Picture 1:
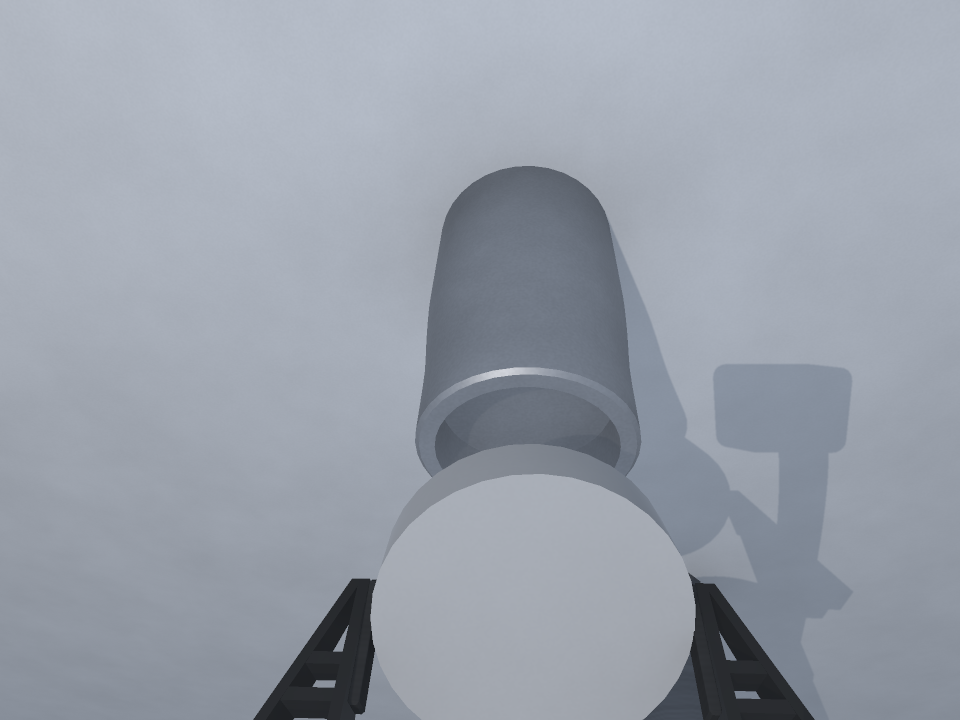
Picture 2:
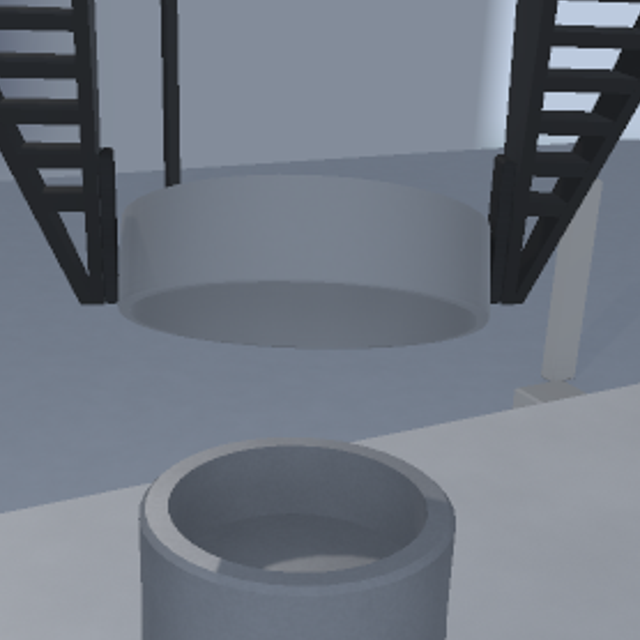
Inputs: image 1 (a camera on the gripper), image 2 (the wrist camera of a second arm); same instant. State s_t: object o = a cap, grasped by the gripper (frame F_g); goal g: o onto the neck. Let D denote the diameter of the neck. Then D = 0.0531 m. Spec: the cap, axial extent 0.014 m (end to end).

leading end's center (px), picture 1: (527, 579)
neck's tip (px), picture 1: (526, 451)
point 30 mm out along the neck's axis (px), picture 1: (527, 569)
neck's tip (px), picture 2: (298, 502)
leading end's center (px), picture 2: (304, 320)
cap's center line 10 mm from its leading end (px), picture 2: (306, 257)
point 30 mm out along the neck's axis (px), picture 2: (304, 334)
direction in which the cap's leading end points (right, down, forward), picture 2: [-0.03, 1.00, -0.09]
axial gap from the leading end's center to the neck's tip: 32 mm
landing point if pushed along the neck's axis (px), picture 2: (298, 501)
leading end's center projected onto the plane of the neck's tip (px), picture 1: (526, 451)

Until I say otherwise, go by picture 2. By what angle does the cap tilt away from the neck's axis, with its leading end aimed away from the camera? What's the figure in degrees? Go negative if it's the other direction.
-30
